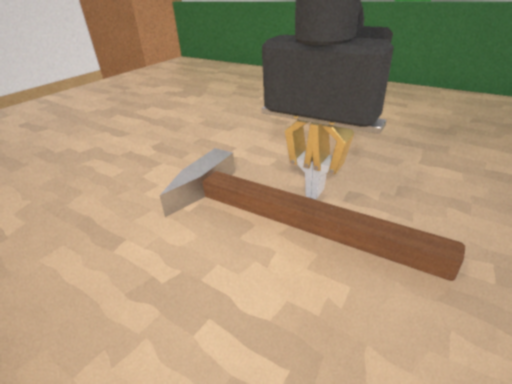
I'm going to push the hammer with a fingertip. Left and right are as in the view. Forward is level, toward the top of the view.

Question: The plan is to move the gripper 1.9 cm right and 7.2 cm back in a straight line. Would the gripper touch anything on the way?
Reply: Yes
